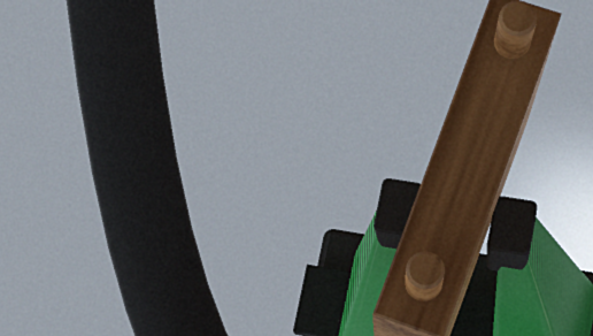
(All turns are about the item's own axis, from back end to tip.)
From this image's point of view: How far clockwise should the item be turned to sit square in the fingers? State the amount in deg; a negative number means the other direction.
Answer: -9

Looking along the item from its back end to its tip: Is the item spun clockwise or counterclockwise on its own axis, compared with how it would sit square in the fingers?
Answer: Counterclockwise

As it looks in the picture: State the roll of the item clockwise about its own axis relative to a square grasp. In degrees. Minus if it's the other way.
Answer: 9
